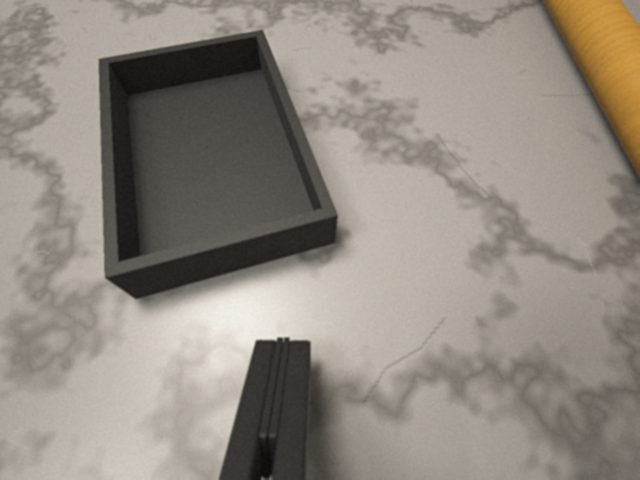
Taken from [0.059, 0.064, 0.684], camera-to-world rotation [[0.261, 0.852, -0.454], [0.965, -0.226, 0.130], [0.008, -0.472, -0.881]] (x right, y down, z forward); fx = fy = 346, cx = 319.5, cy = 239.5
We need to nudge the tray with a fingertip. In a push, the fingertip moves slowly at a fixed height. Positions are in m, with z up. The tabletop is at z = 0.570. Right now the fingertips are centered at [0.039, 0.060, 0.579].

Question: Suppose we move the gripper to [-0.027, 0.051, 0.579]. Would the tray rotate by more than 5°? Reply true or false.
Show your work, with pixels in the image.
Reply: The push goes from [284, 356] to [223, 186].
In the image, it goes mostly up.
The center of mass is at [210, 150]. Projected to the push's height, it's at [209, 146].
The push's line passes through the center of mass.
Pushing up, through the center of mass, slides it with almost no turn.
Answer: false

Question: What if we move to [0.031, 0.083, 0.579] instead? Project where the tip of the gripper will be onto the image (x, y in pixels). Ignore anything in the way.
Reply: [351, 311]
